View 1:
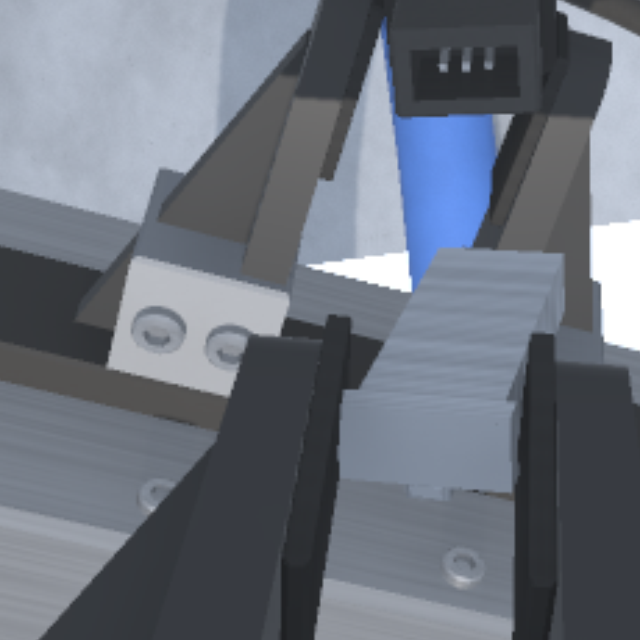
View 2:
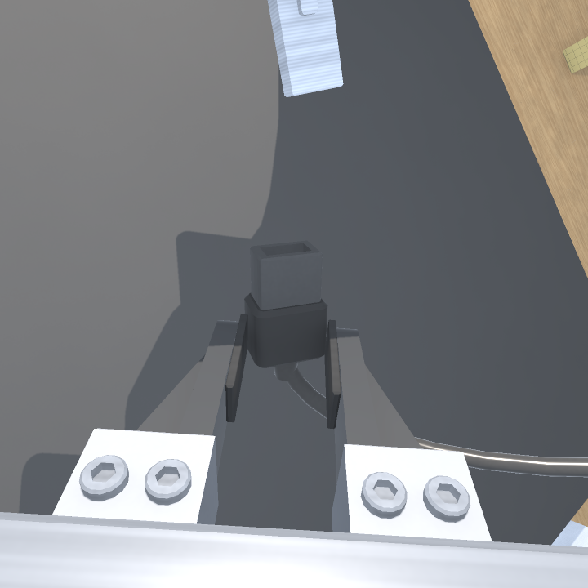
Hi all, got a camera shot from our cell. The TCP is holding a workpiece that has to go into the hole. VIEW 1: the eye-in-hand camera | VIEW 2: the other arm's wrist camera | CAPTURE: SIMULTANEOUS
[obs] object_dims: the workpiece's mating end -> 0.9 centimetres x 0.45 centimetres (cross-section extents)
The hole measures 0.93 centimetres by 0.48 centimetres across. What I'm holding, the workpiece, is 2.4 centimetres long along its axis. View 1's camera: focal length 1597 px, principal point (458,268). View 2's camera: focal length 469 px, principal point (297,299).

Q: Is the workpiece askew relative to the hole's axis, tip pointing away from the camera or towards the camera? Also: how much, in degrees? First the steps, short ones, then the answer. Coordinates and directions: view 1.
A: If it were straight, the workpiece would be seen about 31° from end-on
It's seen about 27° from end-on
Its tail end leans 31 - 27 = 4° towards the camera, so its tip points away from the camera
Final answer: 4° away
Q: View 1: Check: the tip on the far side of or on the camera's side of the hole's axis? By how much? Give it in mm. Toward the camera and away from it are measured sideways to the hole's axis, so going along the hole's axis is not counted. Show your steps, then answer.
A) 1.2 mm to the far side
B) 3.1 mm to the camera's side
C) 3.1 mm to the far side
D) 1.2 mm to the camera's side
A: View 1: tip at (502,277), hole at (465,73)
View 2: tip at (313,91), hole at (285,249)
Let g be the gap along the axis, d the offset away from view 1's camera, and s the offset to the right in view 1
s ≈ 4.1 mm
In view 1 it looks 14.2 mm out along the axis: 0.4 g + 0.91 d - 0.03 s = 14.2
In view 2 it looks 26.3 mm out along the axis: 0.94 g - 0.33 d + 0.07 s = 26.3
Solving: g = 28.8 mm, d = 3.1 mm
Final answer: C
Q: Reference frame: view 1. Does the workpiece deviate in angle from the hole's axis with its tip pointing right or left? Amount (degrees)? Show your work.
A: Tip at (502,277)
20 mm back along its center line: (439,414)
If it were straight, that would be at (495,445)
The difference has a component of 58.6 px left
At about 16.38 px/mm, that's 58.6 / 16.38 = 3.6 mm
Its tail end leans asin(3.6 / 20) = 10° that way, so its tip points right
Final answer: 10° right
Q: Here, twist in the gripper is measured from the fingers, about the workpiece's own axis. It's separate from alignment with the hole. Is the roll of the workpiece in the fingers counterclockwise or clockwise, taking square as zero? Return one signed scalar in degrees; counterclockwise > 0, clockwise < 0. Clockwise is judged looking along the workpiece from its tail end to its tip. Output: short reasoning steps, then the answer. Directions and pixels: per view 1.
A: Across its tip, its midline runs from (442,273) to (564,280)
Square in the fingers, that would run from (442,266) to (564,287)
So it's rolled about 7° counterclockwise
Final answer: +7
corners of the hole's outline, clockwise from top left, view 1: (409,50), (517,45), (520,97), (413,101)
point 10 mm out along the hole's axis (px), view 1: (460,123)
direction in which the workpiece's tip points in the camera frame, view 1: [0.22, -0.41, 0.88]
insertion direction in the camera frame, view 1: [0.05, -0.51, 0.86]
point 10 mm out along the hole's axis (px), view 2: (285,199)
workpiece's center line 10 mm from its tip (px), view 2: (303,24)
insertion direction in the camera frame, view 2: [-0.01, 0.90, 0.43]
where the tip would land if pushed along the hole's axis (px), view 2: (309,252)
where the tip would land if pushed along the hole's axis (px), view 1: (510,108)
